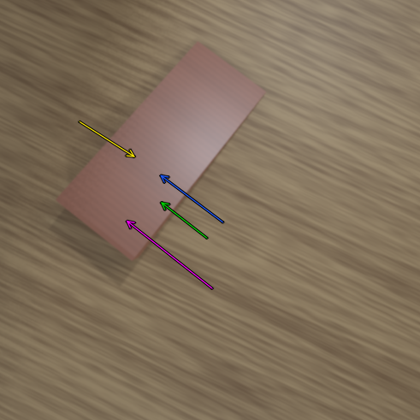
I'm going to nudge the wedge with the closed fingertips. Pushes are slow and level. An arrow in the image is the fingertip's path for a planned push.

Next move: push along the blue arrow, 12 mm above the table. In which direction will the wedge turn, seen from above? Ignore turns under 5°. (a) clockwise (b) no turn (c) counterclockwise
b
